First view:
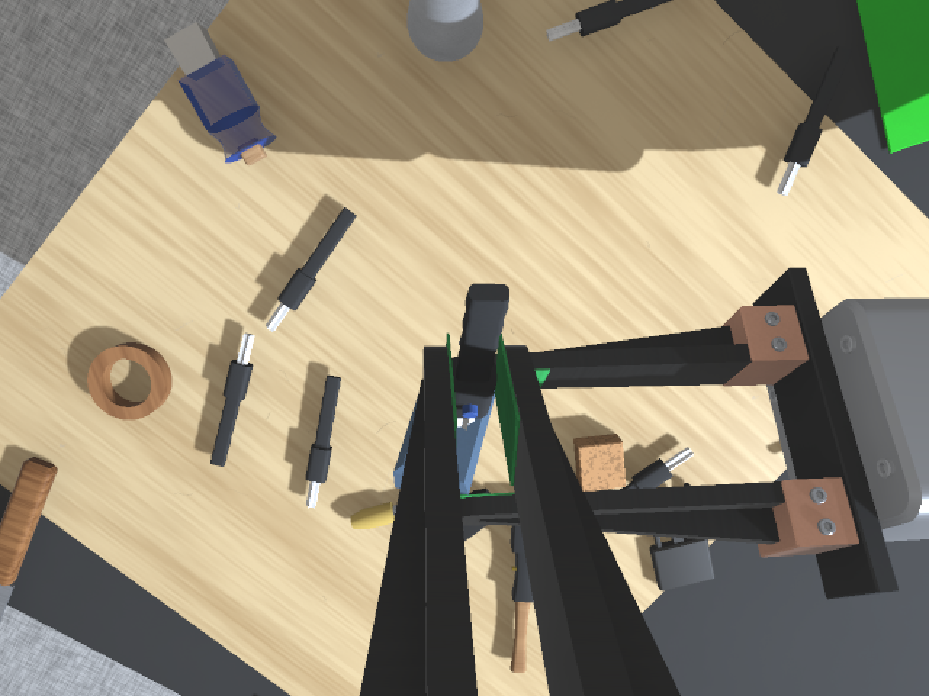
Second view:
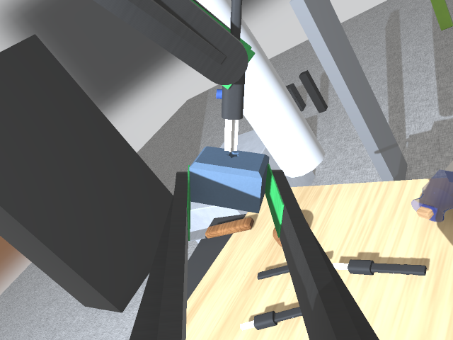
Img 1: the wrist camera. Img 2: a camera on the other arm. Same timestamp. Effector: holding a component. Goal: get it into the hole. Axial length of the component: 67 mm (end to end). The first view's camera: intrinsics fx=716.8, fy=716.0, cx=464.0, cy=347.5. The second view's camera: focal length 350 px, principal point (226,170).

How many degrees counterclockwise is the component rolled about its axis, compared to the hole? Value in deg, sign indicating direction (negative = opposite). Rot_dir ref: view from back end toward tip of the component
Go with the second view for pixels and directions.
15
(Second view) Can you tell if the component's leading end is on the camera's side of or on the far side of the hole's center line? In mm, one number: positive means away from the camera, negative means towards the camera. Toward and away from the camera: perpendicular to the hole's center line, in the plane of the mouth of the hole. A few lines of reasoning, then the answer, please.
The second view: tip at (230,149), hole at (233,154)
The first view: tip at (463,421), hole at (435,422)
Let g be the gap along the axis, d the offset away from the second view's camera, and s the offset to the right in the second view
s ≈ -1.2 mm
In the second view it looks 1.9 mm out along the axis: 0.9 g + 0.44 d = 1.9
In the first view it looks 6.9 mm across the axis (right is positive): -1.0 d - 0.02 s = 6.9
Solving: g = 5.5 mm, d = -6.9 mm
Final answer: -6.9
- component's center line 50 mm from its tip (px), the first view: (480,337)
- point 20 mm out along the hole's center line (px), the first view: (437,395)
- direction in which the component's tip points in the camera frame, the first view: [-0.06, 0.41, 0.91]
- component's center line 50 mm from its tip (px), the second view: (236,12)
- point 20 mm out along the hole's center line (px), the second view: (235,109)
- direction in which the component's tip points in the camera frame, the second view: [-0.03, 0.87, 0.48]
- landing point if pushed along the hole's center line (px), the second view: (230,162)
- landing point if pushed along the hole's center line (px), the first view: (461,428)
